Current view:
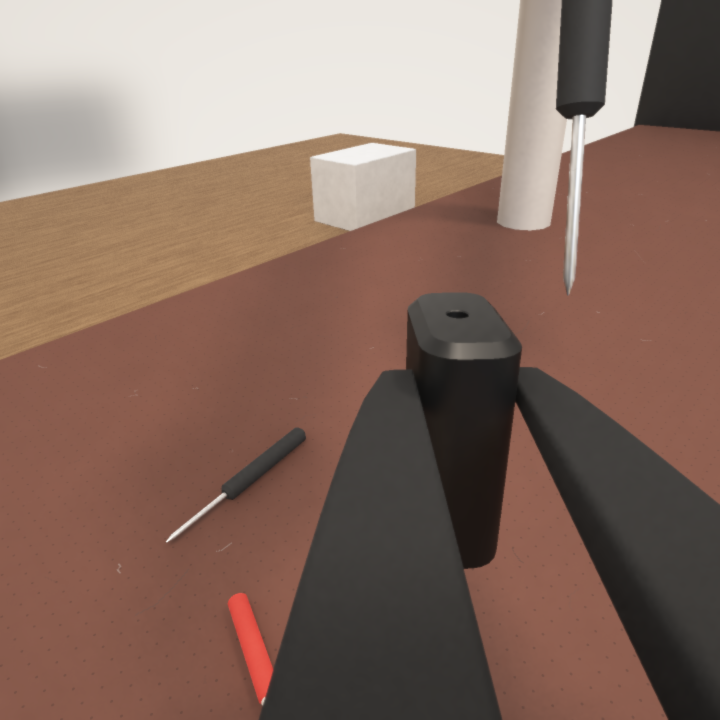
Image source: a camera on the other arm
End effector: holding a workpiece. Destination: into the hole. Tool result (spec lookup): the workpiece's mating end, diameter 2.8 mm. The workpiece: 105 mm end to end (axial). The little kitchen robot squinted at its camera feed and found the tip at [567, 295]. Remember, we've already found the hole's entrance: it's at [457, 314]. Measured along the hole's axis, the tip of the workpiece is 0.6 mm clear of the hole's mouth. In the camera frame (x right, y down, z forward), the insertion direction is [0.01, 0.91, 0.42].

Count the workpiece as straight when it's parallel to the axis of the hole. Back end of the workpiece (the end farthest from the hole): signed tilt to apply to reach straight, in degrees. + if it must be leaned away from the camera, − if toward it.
-12°

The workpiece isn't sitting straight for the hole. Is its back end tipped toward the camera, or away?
Away

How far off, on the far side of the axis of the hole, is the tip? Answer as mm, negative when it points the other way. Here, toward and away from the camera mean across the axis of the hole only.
18.1

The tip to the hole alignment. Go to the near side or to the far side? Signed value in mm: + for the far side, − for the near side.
-18.1

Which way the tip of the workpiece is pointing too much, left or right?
It points too much to the right.

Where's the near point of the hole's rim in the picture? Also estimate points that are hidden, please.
[456, 317]

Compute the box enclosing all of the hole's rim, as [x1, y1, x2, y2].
[446, 310, 468, 317]

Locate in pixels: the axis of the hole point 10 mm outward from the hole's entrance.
[460, 270]

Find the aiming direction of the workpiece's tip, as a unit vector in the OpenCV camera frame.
[0.02, 0.98, 0.22]

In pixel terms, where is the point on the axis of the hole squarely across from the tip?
[457, 311]

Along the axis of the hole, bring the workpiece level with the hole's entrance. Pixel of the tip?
[567, 297]

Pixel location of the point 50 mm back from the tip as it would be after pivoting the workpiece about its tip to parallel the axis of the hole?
[605, 56]
